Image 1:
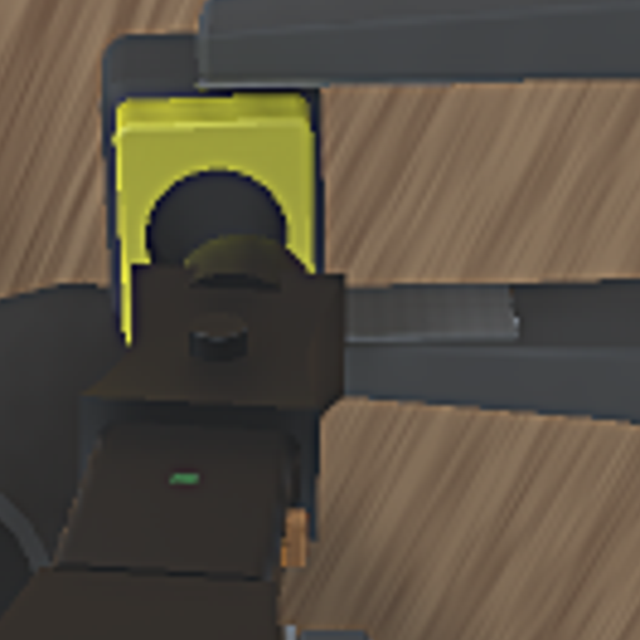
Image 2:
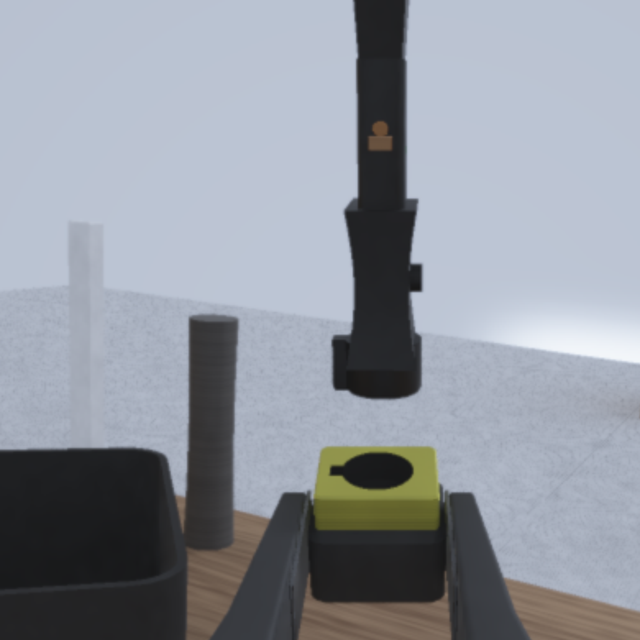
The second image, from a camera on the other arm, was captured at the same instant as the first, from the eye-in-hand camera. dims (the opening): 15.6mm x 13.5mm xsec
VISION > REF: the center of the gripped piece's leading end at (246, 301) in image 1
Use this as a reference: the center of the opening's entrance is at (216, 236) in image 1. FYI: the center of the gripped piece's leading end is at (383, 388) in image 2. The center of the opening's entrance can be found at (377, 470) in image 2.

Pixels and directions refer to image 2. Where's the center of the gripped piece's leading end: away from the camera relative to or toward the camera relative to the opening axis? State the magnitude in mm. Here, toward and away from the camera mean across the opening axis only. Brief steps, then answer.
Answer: Image 2: leading end at (383, 388), opening at (377, 470)
Image 1: leading end at (246, 301), opening at (216, 236)
Let g be the gap along the axis, d the offset away from image 2's camera, and s the offset to the right in image 2
s ≈ 1.3 mm
In image 2 it looks 14.2 mm out along the axis: 0.85 g + 0.53 d = 14.2
In image 1 it looks 2.2 mm across the axis (right is positive): -1.0 d = 2.2
Solving: g = 18.1 mm, d = -2.2 mm
So: Toward, 2.2 mm

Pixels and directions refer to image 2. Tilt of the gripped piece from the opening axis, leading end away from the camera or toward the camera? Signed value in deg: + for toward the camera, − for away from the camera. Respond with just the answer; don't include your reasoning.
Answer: 8
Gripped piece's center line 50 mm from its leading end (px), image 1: (165, 589)
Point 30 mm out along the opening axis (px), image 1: (225, 375)
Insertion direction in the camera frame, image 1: [-0.02, -0.44, 0.90]
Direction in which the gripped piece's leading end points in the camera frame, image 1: [0.13, -0.44, 0.89]
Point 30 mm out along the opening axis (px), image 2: (375, 320)
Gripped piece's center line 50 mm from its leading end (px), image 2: (382, 84)
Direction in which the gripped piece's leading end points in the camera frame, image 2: [0.00, 0.95, 0.31]
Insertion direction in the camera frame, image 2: [0.00, 0.89, 0.45]
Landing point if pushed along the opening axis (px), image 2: (384, 476)
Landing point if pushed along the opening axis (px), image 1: (239, 222)
